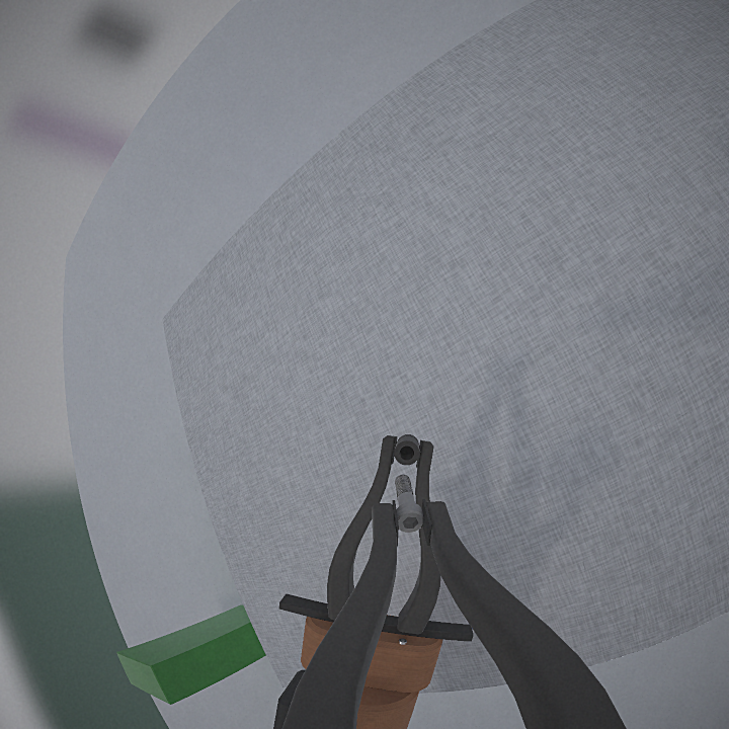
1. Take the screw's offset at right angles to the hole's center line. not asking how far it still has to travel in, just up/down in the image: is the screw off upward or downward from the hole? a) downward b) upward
a
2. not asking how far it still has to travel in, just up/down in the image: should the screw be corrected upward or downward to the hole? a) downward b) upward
b
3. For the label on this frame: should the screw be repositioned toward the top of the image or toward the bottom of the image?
Top
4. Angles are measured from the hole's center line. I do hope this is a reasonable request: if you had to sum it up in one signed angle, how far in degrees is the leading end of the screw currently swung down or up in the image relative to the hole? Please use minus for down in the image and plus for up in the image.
+16°
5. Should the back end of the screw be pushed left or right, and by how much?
Left, 8°
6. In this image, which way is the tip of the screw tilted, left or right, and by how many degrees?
Left, 8 degrees
